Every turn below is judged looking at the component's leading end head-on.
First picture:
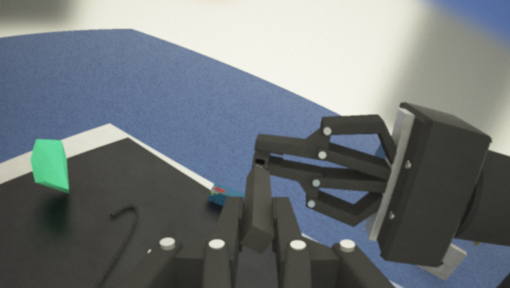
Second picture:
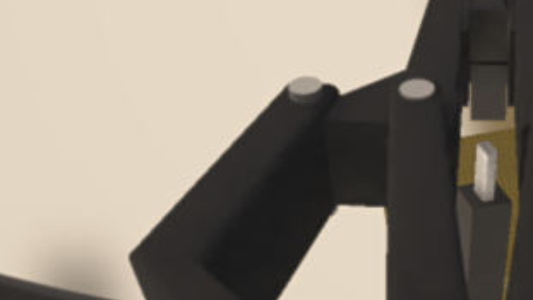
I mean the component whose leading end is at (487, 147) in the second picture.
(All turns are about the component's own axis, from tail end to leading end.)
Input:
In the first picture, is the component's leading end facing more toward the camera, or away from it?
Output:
Away

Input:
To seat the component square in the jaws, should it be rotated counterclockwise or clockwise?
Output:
Clockwise

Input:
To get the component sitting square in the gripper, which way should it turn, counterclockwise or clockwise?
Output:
Clockwise
